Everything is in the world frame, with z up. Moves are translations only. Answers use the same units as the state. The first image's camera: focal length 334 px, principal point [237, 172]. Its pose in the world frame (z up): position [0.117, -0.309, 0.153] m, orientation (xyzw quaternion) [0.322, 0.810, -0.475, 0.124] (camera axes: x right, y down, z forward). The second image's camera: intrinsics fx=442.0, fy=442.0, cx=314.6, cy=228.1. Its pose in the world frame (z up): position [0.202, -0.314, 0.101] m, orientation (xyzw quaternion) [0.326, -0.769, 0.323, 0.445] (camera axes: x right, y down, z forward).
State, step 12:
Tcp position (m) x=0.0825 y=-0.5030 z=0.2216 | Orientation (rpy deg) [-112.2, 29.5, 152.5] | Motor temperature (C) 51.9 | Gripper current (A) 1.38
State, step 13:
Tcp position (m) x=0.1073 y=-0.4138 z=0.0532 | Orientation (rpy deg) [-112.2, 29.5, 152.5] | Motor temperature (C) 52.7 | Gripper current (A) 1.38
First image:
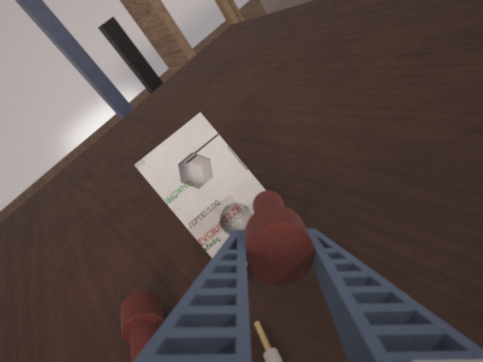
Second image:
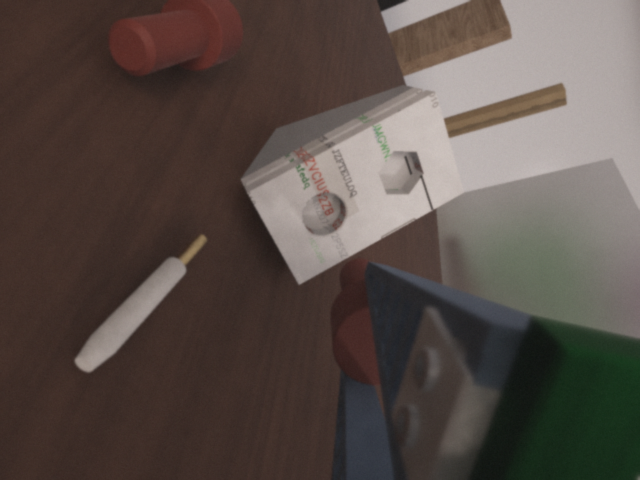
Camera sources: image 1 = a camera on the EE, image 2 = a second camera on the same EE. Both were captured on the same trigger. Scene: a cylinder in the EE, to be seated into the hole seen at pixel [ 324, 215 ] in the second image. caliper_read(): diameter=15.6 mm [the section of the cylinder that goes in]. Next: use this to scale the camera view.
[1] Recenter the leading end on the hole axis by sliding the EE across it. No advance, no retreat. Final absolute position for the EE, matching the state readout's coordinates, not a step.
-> x=0.1247 y=-0.4145 z=0.0543
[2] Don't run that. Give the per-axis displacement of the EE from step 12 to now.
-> x=0.0248 y=0.0892 z=-0.1684
